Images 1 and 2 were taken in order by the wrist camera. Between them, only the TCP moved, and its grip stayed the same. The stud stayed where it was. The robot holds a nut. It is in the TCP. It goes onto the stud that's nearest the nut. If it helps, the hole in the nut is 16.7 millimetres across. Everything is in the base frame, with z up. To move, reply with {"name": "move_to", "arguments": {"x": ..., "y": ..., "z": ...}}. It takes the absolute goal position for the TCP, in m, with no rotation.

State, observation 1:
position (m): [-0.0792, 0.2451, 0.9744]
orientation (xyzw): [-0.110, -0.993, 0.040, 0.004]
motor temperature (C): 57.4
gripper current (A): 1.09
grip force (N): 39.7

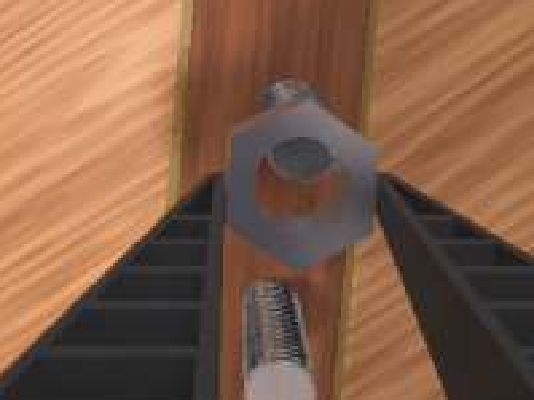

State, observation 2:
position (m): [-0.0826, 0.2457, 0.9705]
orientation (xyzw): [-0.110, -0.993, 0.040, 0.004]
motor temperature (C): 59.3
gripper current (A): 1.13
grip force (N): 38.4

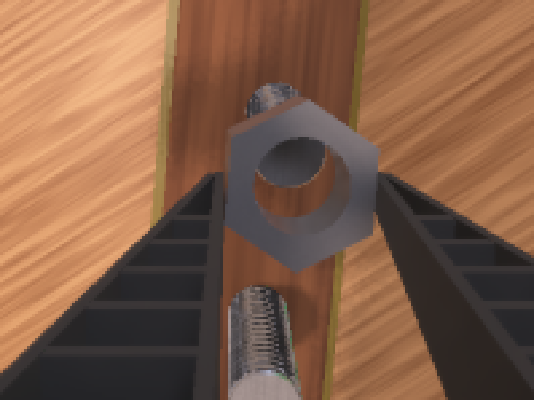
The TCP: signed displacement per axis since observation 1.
[-0.0034, 0.0006, -0.0039]
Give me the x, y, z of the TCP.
[-0.0826, 0.2457, 0.9705]
